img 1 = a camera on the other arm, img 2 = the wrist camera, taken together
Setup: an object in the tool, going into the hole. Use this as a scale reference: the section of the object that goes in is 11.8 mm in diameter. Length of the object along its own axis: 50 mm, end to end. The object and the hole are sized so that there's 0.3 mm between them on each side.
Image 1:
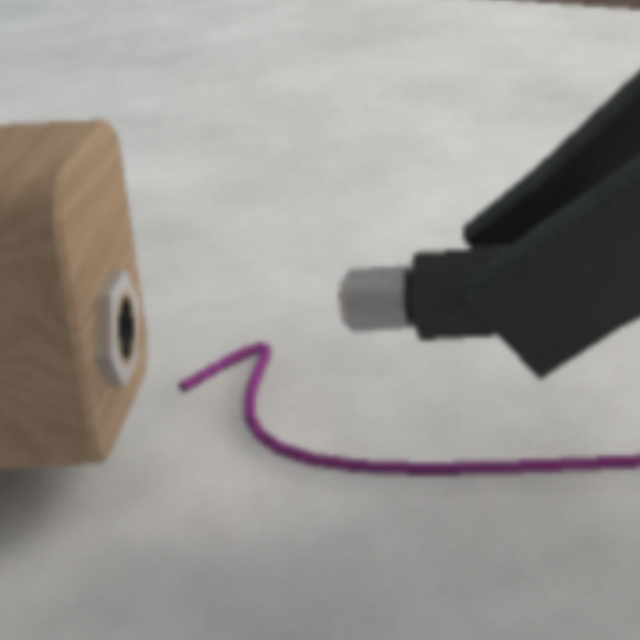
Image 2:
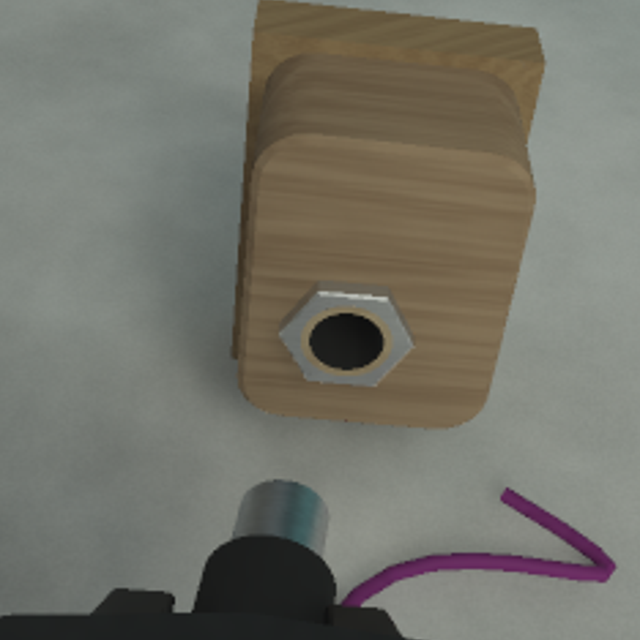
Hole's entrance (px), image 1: (126, 327)
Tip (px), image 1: (343, 301)
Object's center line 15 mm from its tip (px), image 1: (423, 295)
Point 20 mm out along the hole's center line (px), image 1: (230, 323)
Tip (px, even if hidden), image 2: (286, 504)
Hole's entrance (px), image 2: (346, 341)
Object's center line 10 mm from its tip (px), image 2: (274, 559)
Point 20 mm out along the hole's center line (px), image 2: (344, 427)
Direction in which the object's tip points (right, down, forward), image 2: [0.10, -0.53, 0.84]
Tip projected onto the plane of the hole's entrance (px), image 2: (301, 301)
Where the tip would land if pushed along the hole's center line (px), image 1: (110, 312)
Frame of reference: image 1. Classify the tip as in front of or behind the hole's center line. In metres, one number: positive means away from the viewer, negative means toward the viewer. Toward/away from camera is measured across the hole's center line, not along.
-0.0107
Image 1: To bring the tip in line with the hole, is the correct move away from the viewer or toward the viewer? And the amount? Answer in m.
0.0107 m away
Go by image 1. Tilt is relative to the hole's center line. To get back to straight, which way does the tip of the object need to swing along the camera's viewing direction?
Toward the camera
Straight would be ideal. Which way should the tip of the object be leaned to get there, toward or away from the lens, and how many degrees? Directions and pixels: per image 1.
Toward the lens, 7°
